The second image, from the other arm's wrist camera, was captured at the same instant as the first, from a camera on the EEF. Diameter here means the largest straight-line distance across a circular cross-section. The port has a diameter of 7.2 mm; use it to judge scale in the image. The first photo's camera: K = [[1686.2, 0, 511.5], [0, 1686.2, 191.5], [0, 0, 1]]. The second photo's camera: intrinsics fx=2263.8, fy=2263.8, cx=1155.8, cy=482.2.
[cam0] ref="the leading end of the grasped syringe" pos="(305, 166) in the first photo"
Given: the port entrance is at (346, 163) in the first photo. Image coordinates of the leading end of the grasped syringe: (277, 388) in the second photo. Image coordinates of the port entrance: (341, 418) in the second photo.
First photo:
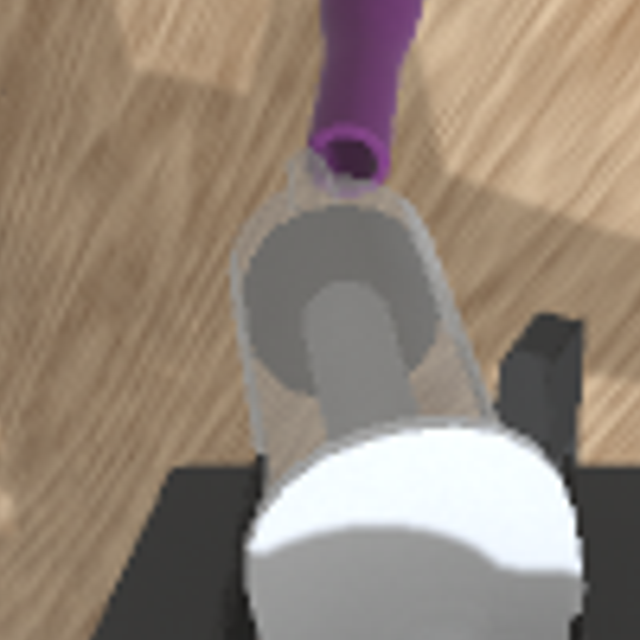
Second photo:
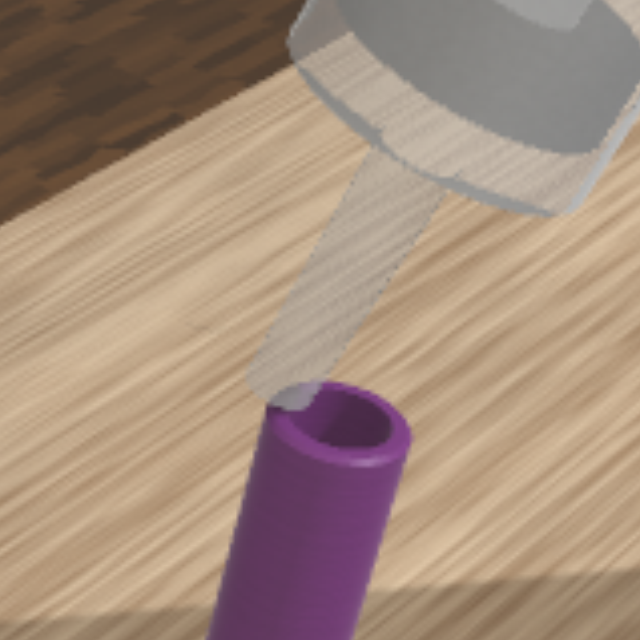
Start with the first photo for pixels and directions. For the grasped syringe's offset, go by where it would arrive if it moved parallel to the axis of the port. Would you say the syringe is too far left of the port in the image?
Yes
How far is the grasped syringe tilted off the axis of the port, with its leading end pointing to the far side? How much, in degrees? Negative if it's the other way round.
8
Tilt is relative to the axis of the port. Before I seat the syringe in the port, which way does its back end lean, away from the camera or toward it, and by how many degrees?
Toward the camera, by 8 degrees.
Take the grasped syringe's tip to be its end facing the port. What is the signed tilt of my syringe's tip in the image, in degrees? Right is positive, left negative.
-11°
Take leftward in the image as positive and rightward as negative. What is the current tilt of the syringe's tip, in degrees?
11°
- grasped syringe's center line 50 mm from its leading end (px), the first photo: (368, 406)
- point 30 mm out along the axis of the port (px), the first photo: (321, 319)
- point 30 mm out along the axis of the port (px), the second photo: (445, 47)
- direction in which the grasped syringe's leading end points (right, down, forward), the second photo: [-0.58, 0.74, 0.33]
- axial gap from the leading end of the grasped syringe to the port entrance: 0.7 mm
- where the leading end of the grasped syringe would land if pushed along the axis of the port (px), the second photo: (275, 396)
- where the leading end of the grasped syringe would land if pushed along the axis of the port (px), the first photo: (306, 163)
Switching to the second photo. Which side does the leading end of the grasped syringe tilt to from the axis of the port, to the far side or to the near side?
near side
